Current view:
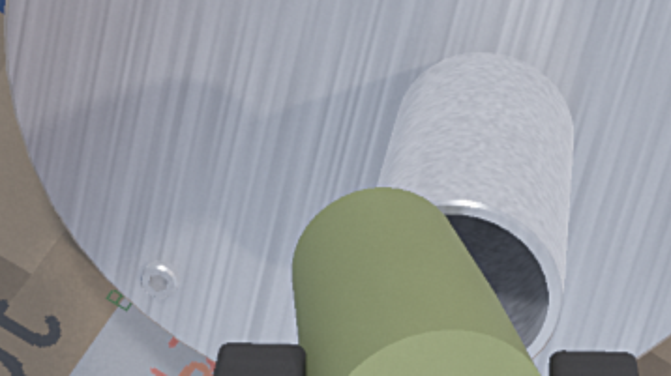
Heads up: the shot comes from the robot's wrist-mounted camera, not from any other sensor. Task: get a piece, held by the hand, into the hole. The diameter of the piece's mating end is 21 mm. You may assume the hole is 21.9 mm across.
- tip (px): (375, 264)
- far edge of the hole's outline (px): (439, 370)
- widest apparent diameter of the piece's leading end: 170 px
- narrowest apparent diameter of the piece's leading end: 147 px
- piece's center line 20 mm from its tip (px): (409, 361)
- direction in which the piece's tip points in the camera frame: [-0.22, -0.27, 0.94]
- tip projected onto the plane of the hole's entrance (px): (389, 213)
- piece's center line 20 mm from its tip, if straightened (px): (346, 373)

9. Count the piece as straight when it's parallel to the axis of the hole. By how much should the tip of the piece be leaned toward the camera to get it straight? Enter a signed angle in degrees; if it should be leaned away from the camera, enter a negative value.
7°

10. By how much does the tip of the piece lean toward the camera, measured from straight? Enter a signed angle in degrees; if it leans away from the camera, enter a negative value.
-7°

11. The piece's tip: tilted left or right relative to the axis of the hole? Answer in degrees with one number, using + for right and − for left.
-17

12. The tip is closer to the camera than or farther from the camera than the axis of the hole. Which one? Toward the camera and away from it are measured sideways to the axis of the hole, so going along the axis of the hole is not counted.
closer
